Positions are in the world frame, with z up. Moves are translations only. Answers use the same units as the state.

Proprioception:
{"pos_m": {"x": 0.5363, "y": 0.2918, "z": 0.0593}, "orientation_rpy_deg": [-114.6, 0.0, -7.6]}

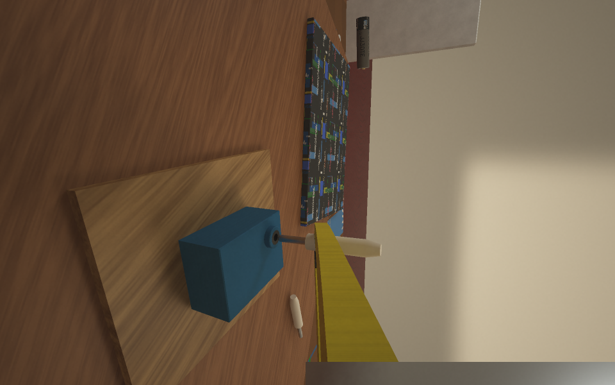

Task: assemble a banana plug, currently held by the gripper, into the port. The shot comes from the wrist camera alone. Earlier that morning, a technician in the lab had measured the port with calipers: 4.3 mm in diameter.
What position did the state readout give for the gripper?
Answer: {"x": 0.5363, "y": 0.2918, "z": 0.0593}

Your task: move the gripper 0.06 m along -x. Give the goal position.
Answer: {"x": 0.4763, "y": 0.2918, "z": 0.0593}
